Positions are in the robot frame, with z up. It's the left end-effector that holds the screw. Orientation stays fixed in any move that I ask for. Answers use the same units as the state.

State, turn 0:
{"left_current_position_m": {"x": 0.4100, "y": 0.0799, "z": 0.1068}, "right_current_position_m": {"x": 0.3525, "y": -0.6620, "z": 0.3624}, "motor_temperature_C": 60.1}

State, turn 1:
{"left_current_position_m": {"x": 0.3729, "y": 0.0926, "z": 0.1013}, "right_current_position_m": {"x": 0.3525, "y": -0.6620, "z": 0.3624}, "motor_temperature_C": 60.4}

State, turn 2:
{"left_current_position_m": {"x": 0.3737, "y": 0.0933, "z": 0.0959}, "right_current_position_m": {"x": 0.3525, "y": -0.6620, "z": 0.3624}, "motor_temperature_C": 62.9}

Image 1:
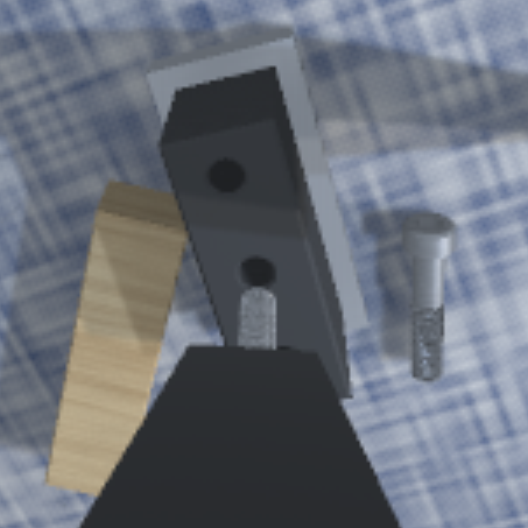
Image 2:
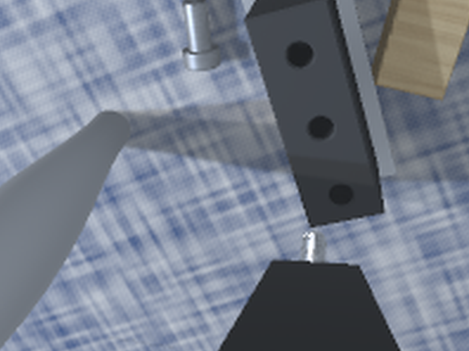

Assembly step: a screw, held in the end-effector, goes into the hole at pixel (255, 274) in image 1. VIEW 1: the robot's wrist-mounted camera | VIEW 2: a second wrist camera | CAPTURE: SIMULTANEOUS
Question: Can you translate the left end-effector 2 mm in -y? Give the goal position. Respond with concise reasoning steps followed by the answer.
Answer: Now at {"x": 0.3737, "y": 0.0933, "z": 0.0959}
Move by {"x": 0.0000, "y": -0.0020, "z": 0.0000}
x: 0.3737 + 0.0000 = 0.3737
y: 0.0933 - 0.0020 = 0.0913
z: 0.0959 + 0.0000 = 0.0959
So: {"x": 0.3737, "y": 0.0913, "z": 0.0959}
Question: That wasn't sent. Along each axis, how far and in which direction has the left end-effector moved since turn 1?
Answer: {"x": 0.0008, "y": 0.0007, "z": -0.0054}
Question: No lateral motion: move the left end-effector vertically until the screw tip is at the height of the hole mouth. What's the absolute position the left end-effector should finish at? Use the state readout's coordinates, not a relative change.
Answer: {"x": 0.3737, "y": 0.0933, "z": 0.0645}
